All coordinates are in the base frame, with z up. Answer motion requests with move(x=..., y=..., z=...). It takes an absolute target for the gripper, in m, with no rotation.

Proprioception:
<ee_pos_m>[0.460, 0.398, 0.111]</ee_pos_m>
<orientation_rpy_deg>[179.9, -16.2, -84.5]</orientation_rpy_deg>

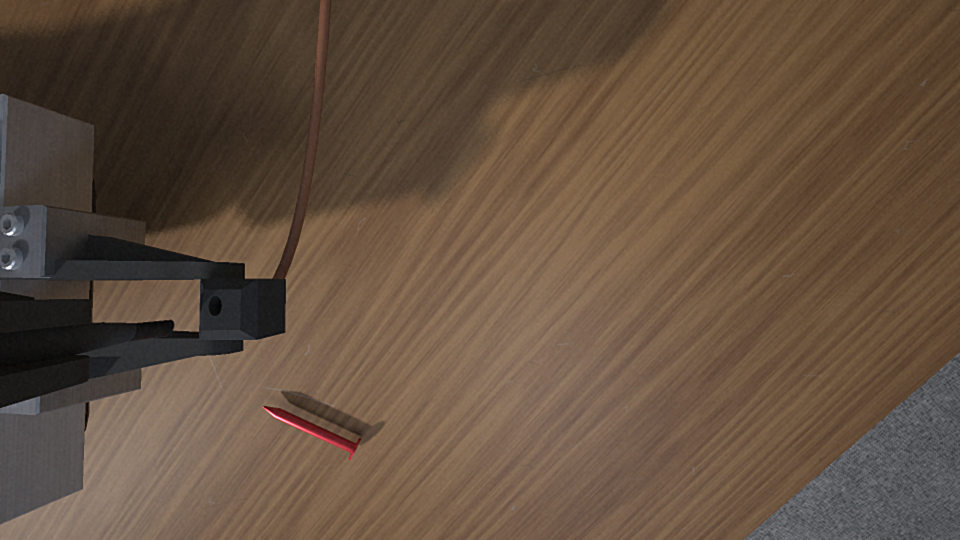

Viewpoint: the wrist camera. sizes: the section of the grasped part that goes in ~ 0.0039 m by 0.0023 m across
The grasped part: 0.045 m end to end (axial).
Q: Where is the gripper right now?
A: [0.460, 0.398, 0.111]
